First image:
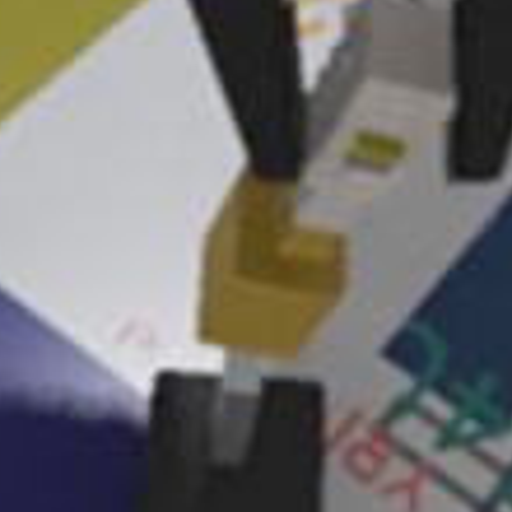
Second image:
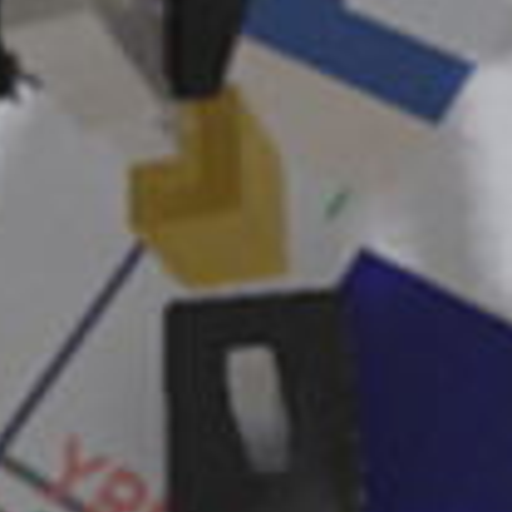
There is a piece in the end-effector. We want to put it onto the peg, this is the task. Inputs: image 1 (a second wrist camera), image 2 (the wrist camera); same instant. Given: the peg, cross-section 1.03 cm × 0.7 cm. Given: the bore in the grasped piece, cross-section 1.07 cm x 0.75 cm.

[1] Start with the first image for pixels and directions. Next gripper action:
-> Tilt the piece's upper end 11° left and 2° toward the camera, pivoting on its bottom. Move the piece 1.3 mm right and 8.0 mm away from the camera. Then slide it straight on.
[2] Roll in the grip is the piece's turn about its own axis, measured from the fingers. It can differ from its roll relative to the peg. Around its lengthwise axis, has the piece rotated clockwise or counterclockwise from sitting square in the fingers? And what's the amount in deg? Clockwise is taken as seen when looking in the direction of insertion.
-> 0°
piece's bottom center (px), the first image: [248, 297]
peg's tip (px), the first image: [242, 366]
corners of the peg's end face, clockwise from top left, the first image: [225, 340], [262, 343], [260, 393], [221, 390]
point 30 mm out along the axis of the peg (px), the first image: [258, 289]
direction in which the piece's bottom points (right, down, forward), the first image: [-0.38, 0.45, 0.81]
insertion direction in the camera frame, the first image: [-0.19, 0.47, 0.86]
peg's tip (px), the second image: [250, 377]
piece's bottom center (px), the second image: [234, 224]
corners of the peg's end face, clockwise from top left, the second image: [228, 350], [269, 347], [272, 405], [230, 408]
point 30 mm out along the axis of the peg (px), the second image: [229, 305]
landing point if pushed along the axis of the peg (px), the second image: [261, 333]
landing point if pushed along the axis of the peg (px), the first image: [227, 404]
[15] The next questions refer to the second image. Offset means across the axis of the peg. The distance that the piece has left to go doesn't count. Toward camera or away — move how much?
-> 7.2 mm toward the camera.
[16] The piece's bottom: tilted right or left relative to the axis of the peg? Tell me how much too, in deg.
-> right, 11°
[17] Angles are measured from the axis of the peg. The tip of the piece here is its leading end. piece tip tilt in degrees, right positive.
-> 11
